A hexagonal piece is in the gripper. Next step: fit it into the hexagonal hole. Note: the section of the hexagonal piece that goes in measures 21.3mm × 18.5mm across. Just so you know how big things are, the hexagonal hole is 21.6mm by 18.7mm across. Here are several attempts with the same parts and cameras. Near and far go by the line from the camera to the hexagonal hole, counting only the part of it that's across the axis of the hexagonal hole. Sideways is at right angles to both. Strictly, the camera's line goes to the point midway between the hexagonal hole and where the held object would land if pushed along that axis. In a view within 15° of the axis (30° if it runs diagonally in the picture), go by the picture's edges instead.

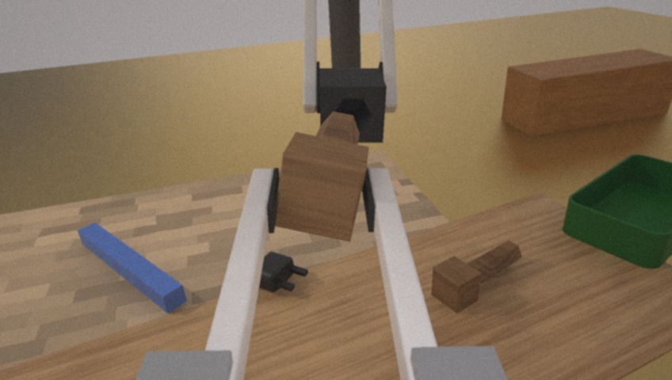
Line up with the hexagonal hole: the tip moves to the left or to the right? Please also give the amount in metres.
Right, 0.0078 m
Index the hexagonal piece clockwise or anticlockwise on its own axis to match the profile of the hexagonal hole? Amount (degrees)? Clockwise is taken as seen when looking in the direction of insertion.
Anticlockwise, 9.4°
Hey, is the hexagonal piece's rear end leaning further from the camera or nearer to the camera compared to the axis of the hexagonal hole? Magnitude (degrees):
Nearer, 6.6°
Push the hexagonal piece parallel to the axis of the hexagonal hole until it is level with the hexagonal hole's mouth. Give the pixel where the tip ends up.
[338, 115]
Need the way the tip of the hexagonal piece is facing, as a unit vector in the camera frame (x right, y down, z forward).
[0.10, -0.40, 0.91]
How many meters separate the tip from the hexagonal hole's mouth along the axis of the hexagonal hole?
0.0209 m

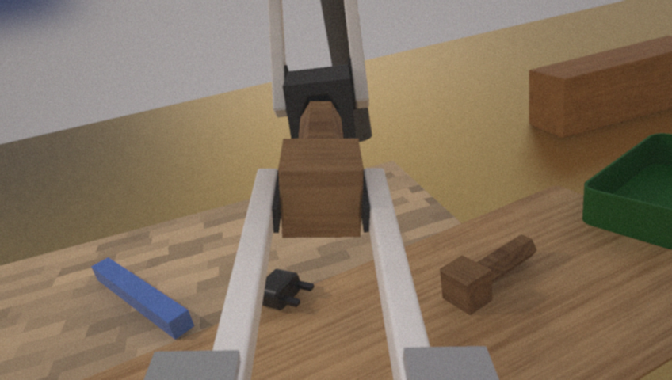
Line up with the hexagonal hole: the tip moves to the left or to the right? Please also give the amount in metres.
Left, 0.0005 m
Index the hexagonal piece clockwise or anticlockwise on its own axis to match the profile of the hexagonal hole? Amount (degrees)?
Anticlockwise, 7.0°
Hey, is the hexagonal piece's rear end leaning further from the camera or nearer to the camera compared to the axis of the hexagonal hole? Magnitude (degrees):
Further, 3.3°
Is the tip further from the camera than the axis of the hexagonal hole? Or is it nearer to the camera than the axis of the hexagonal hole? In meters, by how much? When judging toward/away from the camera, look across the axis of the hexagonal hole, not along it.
Nearer, 0.0019 m
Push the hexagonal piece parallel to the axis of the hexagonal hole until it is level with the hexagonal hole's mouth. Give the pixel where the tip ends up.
[321, 109]
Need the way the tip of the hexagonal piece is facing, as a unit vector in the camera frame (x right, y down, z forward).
[-0.03, -0.49, 0.87]
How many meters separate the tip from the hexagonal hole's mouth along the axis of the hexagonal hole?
0.0153 m

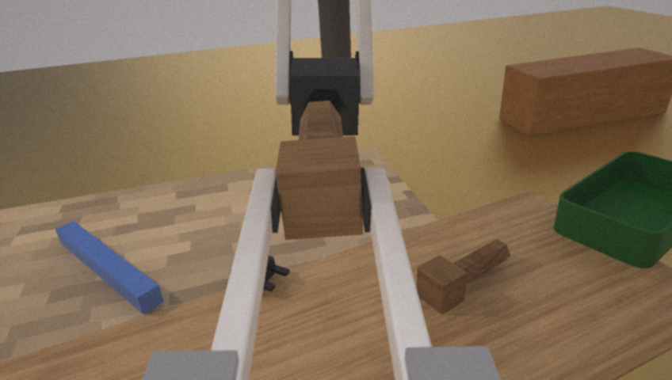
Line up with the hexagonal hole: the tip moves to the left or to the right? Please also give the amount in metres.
Right, 0.0025 m
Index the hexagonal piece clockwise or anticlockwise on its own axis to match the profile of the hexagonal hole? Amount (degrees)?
Clockwise, 4.2°
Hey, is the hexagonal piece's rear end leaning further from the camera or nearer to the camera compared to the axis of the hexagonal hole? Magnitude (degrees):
0.0°
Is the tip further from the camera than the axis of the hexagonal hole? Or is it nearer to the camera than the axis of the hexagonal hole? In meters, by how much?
Further, 0.0025 m
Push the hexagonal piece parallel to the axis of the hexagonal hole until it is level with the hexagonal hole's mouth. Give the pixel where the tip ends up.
[320, 111]
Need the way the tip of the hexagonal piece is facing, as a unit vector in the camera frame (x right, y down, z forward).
[-0.03, -0.49, 0.87]
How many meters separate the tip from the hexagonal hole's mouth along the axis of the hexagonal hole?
0.0099 m

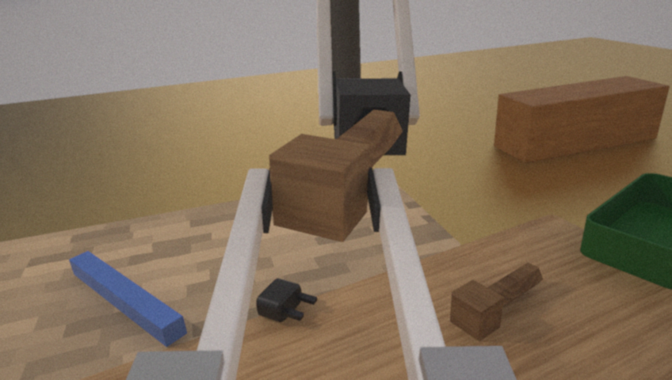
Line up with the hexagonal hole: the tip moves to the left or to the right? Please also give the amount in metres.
Left, 0.0044 m
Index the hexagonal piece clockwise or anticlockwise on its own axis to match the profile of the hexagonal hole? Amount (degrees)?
0.0°
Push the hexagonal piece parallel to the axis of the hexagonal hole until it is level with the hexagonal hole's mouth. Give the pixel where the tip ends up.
[381, 124]
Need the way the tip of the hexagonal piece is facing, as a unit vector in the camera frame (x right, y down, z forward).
[0.40, -0.41, 0.82]
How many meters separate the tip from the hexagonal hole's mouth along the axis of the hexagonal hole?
0.0060 m

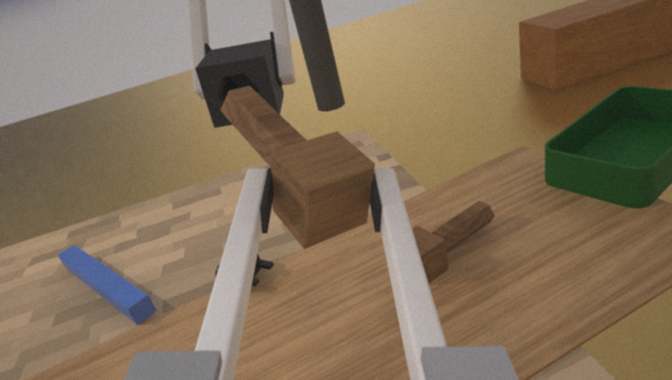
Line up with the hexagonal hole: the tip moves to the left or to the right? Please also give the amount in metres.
Left, 0.0027 m
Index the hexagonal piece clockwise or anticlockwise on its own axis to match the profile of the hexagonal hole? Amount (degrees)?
Anticlockwise, 10.1°
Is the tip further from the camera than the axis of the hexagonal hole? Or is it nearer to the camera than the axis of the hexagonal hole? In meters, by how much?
Nearer, 0.0035 m
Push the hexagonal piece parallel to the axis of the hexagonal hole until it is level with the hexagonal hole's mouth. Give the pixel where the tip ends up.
[245, 90]
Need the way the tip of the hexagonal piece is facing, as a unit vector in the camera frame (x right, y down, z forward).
[-0.55, -0.55, 0.63]
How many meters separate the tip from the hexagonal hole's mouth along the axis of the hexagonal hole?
0.0221 m
